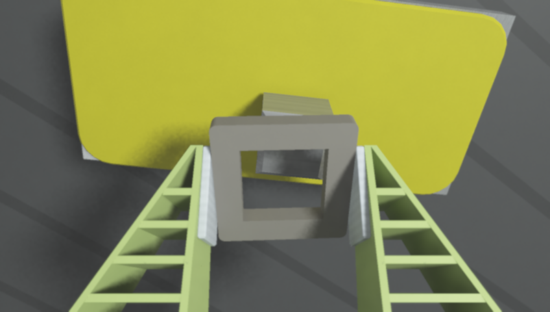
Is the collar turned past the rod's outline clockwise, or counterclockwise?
counterclockwise

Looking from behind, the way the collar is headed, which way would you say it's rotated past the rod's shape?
Counterclockwise.

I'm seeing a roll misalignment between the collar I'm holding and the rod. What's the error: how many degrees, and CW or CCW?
6.7° CCW

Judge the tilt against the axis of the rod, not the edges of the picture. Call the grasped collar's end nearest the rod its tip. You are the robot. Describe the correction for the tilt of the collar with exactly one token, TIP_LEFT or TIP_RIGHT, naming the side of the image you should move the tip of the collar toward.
TIP_RIGHT

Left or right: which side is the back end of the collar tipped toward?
Right

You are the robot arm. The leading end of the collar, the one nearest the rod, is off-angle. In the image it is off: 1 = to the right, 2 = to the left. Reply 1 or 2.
2

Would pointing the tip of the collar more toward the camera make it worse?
Yes

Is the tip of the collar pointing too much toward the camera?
Yes

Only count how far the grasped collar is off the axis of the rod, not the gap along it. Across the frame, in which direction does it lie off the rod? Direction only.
left

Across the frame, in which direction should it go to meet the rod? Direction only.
right

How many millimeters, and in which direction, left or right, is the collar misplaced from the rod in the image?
3.9 mm, left
